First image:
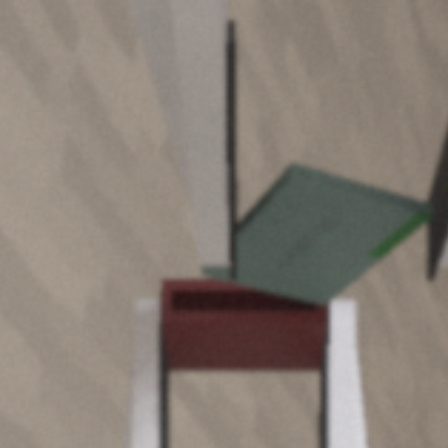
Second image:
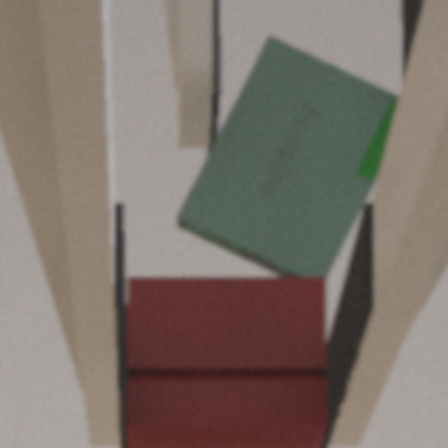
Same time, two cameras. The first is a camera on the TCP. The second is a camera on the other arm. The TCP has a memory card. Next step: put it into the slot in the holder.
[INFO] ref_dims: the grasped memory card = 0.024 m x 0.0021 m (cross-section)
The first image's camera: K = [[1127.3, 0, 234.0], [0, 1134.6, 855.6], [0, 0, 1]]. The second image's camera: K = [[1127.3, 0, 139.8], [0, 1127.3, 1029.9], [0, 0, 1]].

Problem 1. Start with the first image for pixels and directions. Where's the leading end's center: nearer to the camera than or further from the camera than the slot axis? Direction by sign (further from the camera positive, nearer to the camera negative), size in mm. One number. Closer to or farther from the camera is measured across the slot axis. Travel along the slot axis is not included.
0.1
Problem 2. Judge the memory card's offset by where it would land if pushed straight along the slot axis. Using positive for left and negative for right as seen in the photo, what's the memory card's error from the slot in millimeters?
-3.4 mm
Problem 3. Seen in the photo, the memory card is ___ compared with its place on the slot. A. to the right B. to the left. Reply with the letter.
A
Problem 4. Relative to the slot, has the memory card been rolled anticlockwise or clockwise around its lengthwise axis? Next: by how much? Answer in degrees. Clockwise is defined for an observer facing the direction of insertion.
0°
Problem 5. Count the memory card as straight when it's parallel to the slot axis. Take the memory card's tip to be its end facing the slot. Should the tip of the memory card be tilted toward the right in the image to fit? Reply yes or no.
yes
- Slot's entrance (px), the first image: [244, 300]
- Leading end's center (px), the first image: [264, 285]
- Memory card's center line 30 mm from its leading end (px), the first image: [358, 196]
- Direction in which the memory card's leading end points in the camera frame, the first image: [-0.43, -0.02, 0.90]
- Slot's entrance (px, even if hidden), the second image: [224, 293]
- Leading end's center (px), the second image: [247, 256]
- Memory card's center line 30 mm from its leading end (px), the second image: [334, 84]
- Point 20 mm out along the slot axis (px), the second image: [224, 164]
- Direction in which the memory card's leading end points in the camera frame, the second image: [-0.44, 0.90, -0.04]
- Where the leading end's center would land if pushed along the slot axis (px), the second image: [247, 294]
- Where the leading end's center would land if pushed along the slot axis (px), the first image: [264, 300]
